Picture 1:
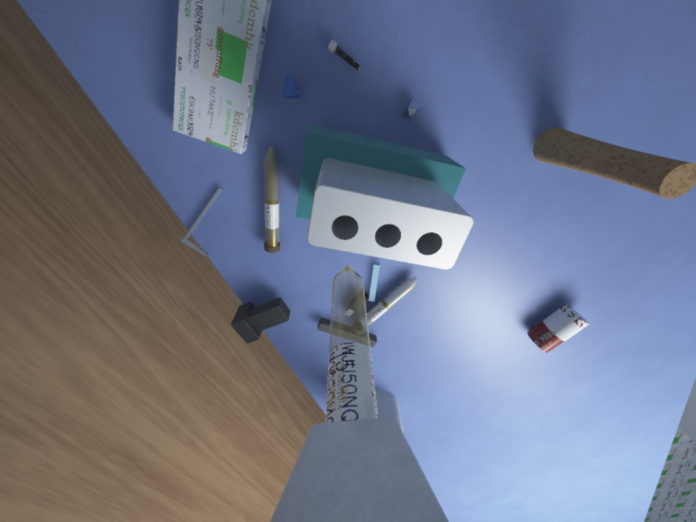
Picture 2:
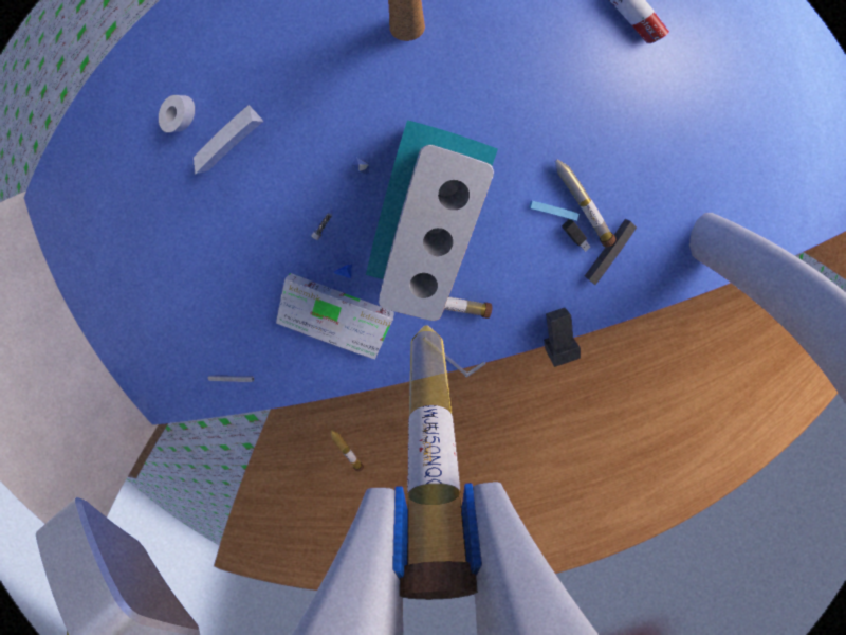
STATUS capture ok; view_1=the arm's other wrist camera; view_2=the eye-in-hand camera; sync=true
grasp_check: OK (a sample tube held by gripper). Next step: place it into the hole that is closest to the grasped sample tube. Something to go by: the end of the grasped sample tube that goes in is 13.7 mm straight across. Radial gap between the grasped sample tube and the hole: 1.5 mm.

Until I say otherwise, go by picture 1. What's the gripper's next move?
It's lined up and straight, so guide it straight in.
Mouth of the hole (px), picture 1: [345, 227]
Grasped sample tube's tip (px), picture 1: [347, 268]
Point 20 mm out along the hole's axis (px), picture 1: [345, 242]
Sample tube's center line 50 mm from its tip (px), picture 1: [349, 349]
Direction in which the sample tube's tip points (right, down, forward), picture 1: [-0.02, -0.52, 0.86]
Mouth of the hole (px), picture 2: [423, 285]
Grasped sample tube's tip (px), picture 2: [426, 328]
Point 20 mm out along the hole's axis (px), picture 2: [424, 302]
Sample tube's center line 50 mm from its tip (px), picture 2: [430, 412]
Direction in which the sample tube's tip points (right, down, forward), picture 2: [-0.02, -0.52, 0.86]
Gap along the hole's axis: 47 mm
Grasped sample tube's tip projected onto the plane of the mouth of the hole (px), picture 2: [424, 284]
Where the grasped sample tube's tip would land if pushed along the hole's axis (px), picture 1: [346, 228]

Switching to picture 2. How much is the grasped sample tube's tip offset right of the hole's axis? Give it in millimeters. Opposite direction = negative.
0
